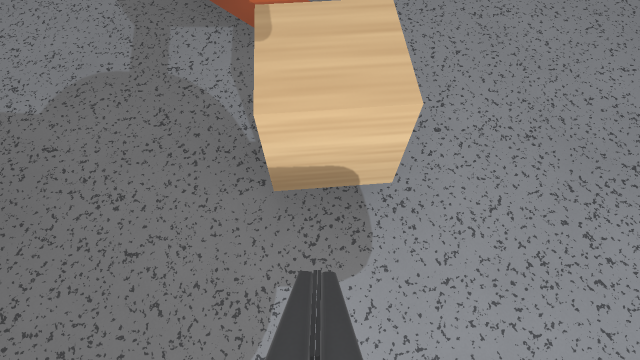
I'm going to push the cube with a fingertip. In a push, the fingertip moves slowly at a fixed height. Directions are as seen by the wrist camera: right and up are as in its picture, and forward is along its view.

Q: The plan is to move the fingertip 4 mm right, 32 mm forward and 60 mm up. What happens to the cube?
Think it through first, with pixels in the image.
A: The push goes from (317, 281) to (327, 93).
In the image, it goes mostly up.
The center of mass is at (329, 101). Projected to the push's height, it's at (330, 77).
The push's line passes through the center of mass.
Pushing up, through the center of mass, slides it with almost no turn.
Answer: It slides along with almost no turn.
